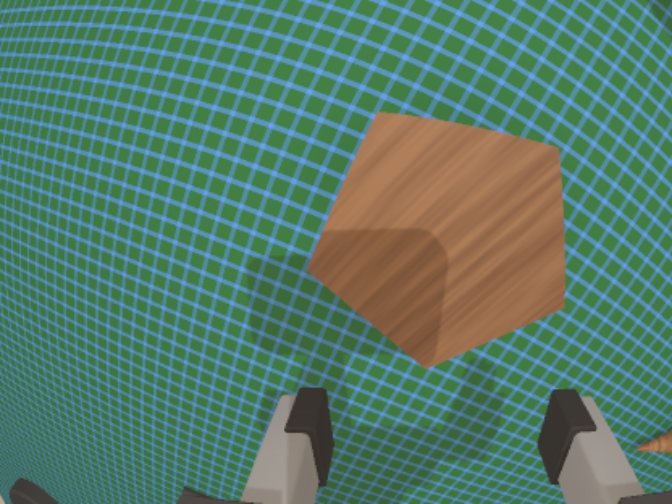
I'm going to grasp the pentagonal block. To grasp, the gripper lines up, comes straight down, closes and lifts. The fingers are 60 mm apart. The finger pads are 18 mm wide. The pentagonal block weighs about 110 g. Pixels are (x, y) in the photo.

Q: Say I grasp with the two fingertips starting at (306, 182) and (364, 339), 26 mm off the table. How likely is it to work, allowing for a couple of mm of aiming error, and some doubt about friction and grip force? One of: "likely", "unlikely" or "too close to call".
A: unlikely
